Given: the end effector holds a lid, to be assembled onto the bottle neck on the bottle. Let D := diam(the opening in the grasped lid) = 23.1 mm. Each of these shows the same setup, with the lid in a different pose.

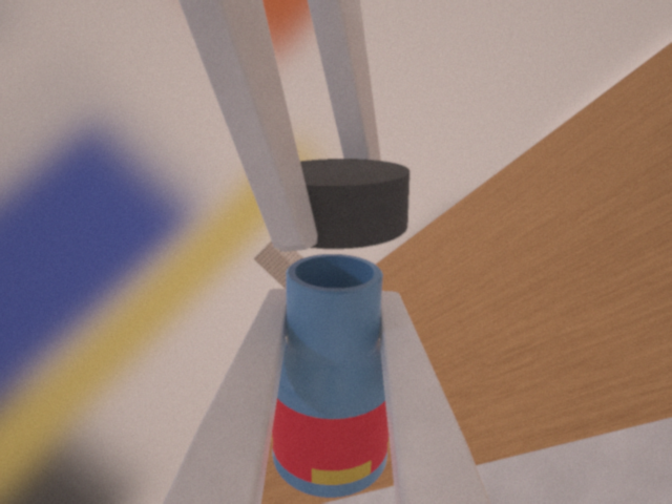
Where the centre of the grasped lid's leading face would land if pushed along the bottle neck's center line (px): (336, 283)
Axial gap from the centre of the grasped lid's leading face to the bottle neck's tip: 12.6 mm

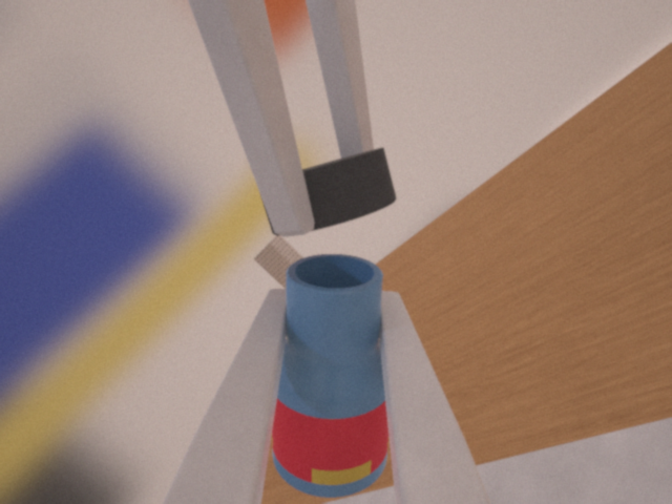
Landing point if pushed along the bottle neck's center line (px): (333, 267)
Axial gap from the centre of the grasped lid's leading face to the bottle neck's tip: 12.2 mm

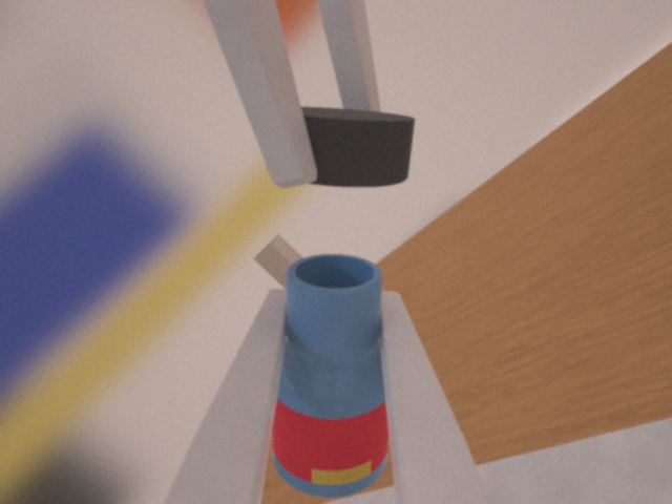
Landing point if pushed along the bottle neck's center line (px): (334, 277)
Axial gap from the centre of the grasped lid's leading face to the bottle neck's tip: 23.0 mm

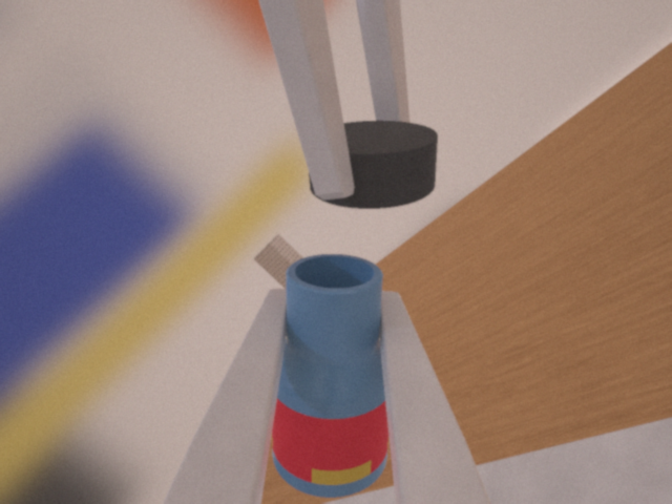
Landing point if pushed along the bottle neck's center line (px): (367, 258)
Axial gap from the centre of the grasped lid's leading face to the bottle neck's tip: 17.8 mm

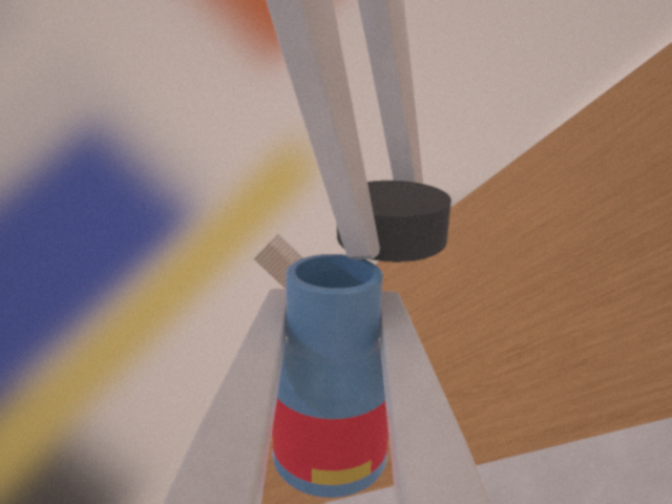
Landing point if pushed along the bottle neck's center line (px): (390, 245)
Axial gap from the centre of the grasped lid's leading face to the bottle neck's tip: 1.9 mm

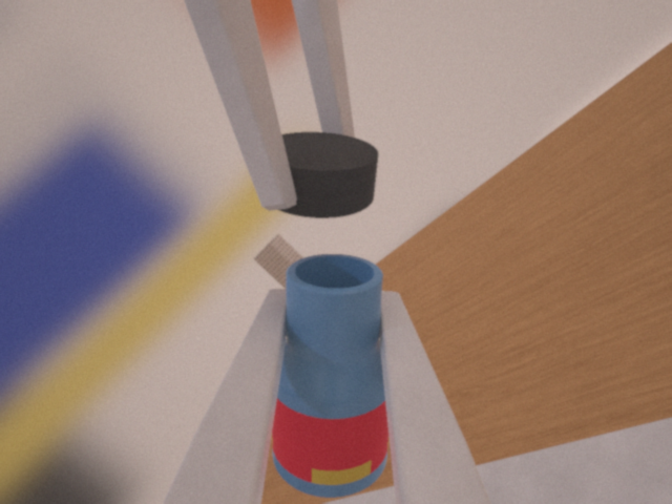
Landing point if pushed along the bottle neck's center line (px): (316, 243)
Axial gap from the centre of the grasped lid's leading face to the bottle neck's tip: 13.2 mm

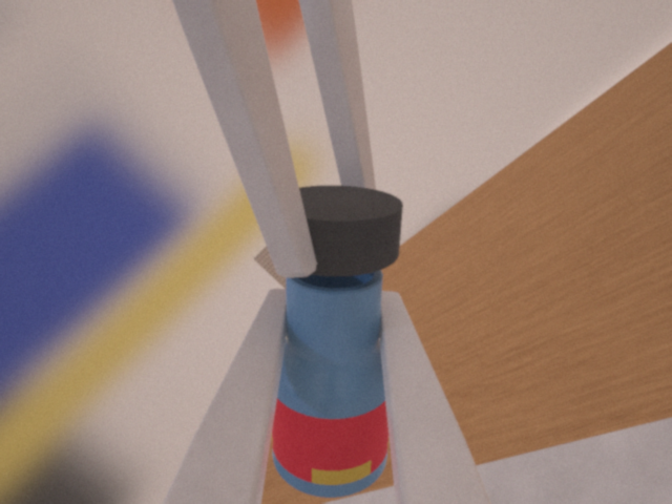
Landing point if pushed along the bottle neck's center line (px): (334, 271)
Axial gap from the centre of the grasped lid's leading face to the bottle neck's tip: 4.9 mm

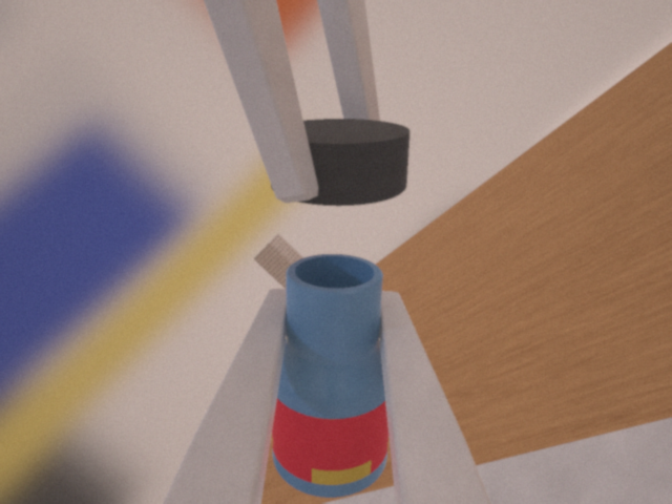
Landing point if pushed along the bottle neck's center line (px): (336, 271)
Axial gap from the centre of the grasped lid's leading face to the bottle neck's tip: 19.7 mm
